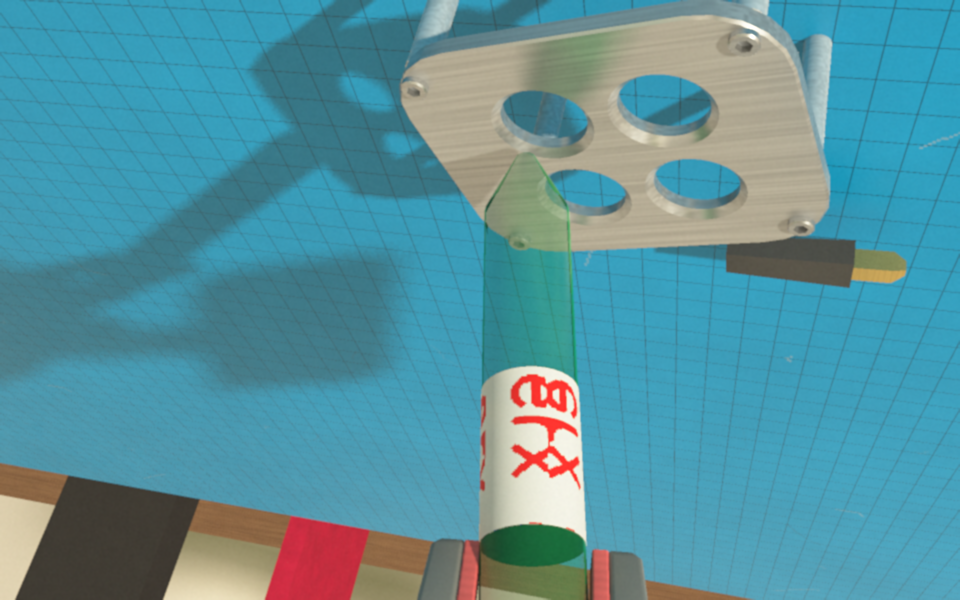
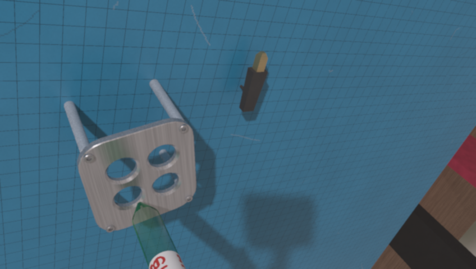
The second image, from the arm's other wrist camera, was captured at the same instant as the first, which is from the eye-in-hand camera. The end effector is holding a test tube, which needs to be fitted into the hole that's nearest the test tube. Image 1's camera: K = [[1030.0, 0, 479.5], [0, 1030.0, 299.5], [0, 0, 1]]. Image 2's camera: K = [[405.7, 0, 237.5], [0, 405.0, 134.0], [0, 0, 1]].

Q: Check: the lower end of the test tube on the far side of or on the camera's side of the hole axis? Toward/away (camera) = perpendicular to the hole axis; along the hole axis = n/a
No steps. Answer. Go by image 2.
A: far side
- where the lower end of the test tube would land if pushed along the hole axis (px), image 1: (529, 144)
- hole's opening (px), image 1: (542, 125)
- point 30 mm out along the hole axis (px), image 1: (503, 286)
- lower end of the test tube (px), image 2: (140, 204)
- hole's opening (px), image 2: (129, 198)
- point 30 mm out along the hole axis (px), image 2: (149, 244)
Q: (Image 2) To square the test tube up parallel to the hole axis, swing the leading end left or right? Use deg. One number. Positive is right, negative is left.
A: -1
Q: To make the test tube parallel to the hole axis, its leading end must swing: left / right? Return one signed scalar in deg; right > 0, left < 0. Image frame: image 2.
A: -1
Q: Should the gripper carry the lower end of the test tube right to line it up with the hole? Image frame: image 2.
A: no
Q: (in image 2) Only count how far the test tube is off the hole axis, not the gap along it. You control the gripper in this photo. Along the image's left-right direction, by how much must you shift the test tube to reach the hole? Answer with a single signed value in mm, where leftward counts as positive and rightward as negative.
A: +3.6 mm
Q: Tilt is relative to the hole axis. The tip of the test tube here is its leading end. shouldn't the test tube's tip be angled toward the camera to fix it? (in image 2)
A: yes
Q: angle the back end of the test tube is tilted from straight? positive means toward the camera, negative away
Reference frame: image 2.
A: +14°
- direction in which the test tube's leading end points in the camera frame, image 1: [0.01, -0.80, 0.59]
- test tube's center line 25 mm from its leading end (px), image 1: (527, 280)
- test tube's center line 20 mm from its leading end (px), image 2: (150, 228)
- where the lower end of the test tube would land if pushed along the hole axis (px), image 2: (138, 200)
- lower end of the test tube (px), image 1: (525, 159)
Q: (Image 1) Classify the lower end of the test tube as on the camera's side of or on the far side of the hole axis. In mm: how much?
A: 5.5 mm to the far side
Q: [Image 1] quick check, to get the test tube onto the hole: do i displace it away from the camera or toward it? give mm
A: toward the camera, 5.5 mm
